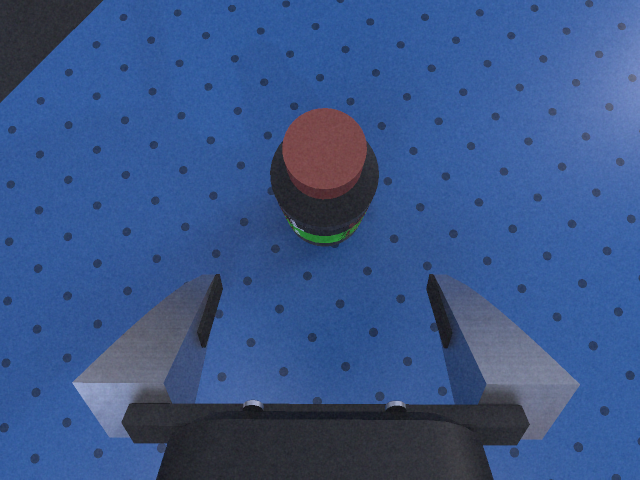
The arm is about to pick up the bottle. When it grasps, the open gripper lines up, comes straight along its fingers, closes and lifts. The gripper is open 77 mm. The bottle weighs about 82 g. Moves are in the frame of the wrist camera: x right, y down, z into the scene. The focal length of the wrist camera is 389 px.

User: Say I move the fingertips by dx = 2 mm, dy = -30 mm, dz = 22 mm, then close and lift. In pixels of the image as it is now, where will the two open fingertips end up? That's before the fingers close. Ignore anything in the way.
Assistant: (239, 207) and (417, 206)

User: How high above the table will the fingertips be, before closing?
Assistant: 50 mm

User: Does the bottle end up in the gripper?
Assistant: Yes.
